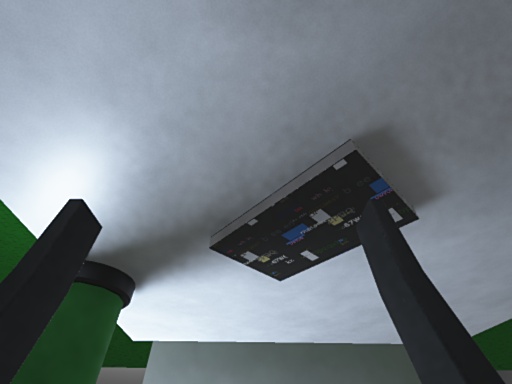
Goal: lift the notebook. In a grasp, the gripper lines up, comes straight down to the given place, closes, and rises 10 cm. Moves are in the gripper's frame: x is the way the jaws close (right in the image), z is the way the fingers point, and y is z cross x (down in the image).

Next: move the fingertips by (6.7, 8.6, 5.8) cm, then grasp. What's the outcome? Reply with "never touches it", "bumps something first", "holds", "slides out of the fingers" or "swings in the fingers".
bumps something first
